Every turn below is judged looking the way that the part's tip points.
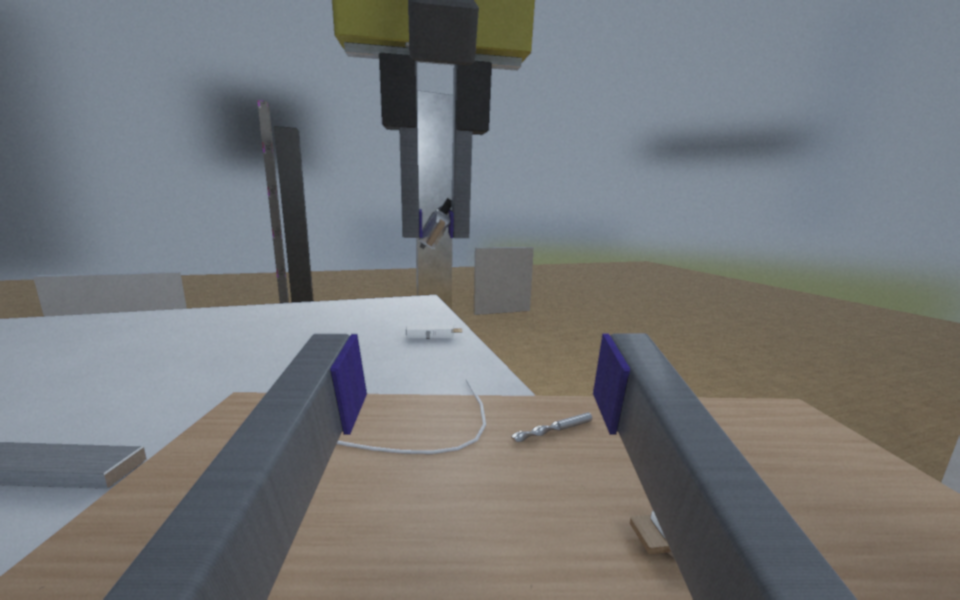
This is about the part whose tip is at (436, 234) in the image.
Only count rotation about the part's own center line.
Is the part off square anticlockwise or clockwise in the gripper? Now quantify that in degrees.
anticlockwise, 31.4°
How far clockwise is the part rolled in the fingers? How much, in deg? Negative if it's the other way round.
-31.4
